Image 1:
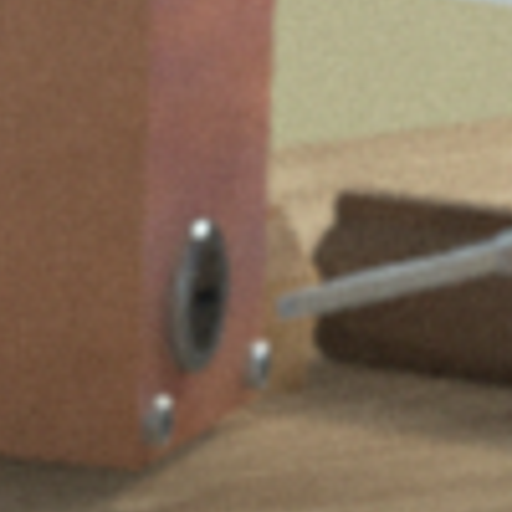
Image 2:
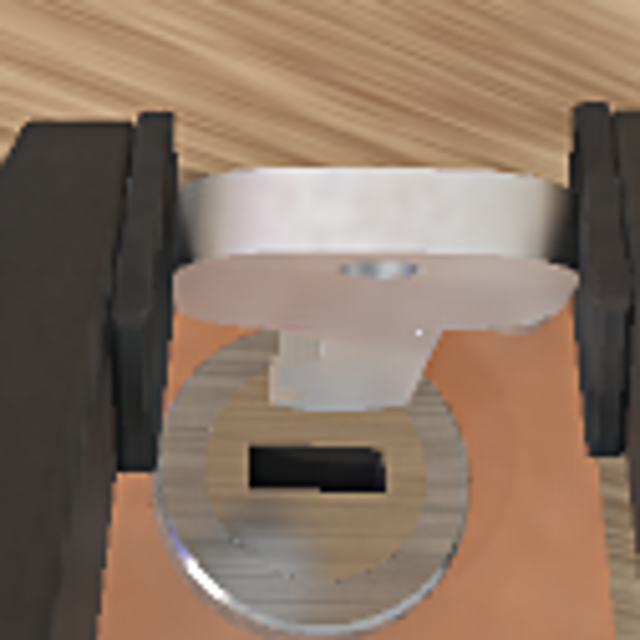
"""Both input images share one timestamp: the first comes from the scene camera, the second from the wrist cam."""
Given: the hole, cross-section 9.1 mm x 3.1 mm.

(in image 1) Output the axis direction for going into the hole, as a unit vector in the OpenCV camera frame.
[-0.89, -0.08, 0.44]

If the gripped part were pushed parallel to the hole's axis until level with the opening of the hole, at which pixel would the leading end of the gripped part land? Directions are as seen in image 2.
[300, 459]

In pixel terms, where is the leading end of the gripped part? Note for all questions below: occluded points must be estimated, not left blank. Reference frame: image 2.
[334, 388]

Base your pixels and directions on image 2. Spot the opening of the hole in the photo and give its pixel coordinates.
[317, 468]

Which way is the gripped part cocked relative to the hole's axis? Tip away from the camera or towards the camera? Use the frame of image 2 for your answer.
Away

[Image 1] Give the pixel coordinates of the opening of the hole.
[206, 298]

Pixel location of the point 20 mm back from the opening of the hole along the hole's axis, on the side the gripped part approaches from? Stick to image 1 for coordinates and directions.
[348, 312]

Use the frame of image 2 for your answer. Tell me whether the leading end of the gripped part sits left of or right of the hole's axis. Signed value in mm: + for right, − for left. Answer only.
-1

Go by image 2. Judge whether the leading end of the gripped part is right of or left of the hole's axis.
Left

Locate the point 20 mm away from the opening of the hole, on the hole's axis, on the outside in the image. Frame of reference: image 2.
[389, 320]

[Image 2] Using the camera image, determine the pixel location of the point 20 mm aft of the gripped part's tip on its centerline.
[351, 329]

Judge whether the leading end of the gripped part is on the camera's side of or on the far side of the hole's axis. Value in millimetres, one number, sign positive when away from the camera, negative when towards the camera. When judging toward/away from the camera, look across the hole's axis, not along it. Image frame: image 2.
0

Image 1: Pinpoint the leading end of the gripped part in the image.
[279, 307]

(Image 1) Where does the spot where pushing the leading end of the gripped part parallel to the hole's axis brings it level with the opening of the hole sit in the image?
[208, 300]

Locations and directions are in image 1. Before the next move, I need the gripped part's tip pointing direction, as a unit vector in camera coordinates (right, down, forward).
[-0.92, 0.24, 0.32]

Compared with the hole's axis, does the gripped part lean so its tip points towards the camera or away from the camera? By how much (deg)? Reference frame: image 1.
6 degrees towards

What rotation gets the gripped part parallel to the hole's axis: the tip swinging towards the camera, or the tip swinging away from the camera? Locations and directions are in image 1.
Away
